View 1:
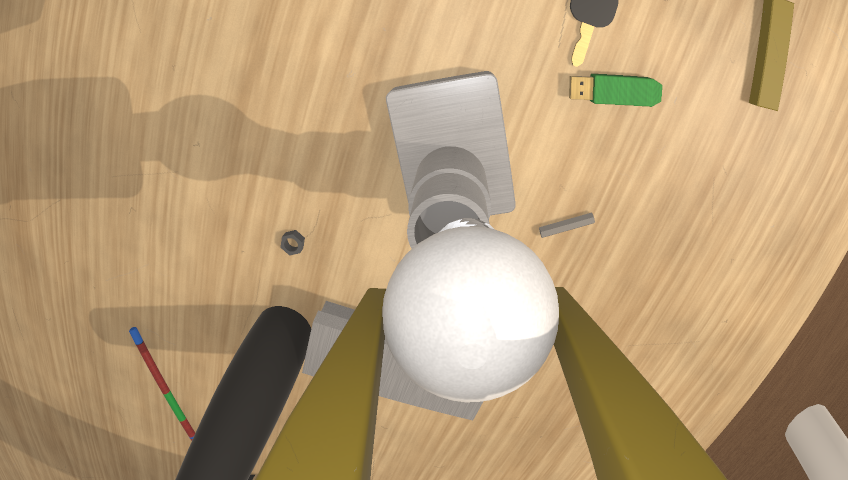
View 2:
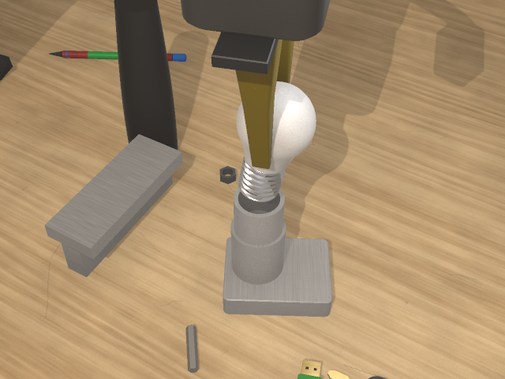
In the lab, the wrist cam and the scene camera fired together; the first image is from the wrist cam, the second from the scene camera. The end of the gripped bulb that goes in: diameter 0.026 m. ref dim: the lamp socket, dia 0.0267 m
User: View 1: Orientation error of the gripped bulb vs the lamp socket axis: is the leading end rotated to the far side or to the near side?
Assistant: far side
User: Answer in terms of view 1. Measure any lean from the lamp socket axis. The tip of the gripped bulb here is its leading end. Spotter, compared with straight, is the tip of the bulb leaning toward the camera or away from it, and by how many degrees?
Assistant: Away from the camera, 10°
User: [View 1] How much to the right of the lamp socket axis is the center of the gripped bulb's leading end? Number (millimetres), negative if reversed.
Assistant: 7
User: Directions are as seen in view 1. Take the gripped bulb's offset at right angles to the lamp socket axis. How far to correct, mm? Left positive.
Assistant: 7 mm
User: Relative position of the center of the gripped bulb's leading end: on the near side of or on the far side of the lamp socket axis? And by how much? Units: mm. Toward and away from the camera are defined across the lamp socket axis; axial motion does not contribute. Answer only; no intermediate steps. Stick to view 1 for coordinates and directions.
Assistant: near side, 1 mm
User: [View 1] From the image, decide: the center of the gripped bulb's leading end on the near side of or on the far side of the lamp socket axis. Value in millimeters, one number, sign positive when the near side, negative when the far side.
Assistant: 1
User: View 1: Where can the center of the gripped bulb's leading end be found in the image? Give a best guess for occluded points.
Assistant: (467, 251)
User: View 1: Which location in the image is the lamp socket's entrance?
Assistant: (448, 233)
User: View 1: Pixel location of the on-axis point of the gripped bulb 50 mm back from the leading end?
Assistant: (470, 307)
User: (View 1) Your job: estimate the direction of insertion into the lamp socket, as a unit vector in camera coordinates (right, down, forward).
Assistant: [0.06, -0.42, 0.91]
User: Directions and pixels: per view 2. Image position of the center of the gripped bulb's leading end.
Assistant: (258, 187)
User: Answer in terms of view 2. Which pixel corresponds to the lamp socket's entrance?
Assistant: (259, 198)
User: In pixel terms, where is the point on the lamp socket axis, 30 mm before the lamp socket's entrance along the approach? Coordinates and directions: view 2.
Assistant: (260, 164)
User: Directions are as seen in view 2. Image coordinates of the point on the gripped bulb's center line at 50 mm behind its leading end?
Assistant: (274, 127)
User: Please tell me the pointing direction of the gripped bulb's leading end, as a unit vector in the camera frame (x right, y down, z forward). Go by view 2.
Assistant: [-0.17, 0.66, 0.73]
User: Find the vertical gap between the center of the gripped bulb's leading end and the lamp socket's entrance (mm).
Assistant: 17 mm
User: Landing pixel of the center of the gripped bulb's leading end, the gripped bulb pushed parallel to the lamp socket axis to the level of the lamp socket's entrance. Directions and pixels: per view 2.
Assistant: (257, 206)
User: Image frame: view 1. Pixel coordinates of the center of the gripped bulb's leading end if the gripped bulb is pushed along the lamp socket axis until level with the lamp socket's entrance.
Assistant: (466, 232)
